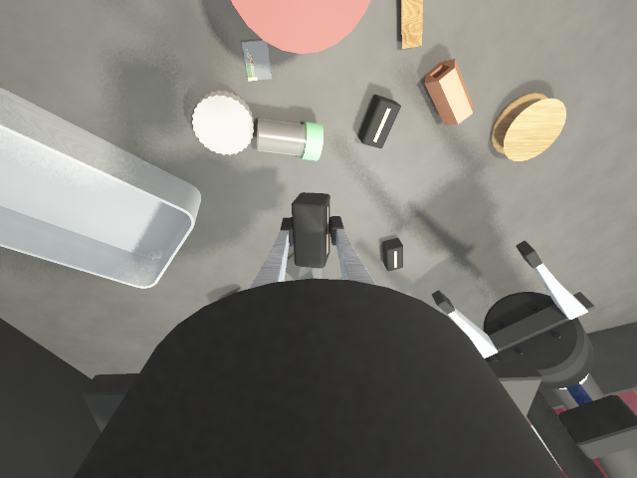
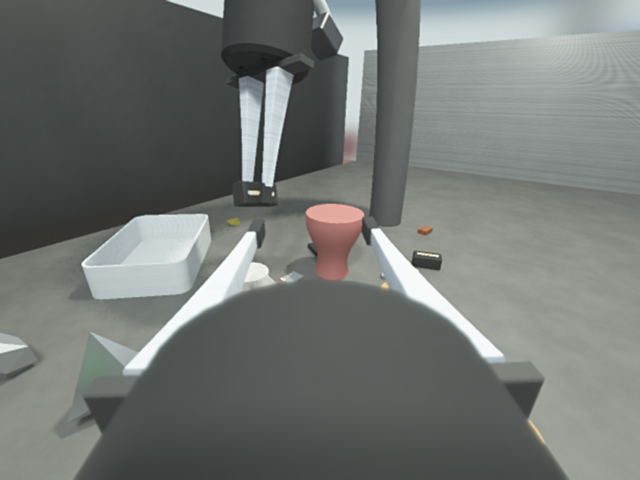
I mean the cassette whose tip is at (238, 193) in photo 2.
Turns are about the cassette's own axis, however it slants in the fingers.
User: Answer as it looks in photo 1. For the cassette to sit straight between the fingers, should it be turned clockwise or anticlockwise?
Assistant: Anticlockwise
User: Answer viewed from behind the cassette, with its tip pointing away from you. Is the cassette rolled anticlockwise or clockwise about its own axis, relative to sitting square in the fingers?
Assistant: Clockwise
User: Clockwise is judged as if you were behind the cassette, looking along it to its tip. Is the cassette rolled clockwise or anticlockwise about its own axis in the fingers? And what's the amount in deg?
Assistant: Clockwise, 13.1 deg
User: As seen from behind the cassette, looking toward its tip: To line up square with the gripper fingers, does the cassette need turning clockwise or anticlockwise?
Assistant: Anticlockwise
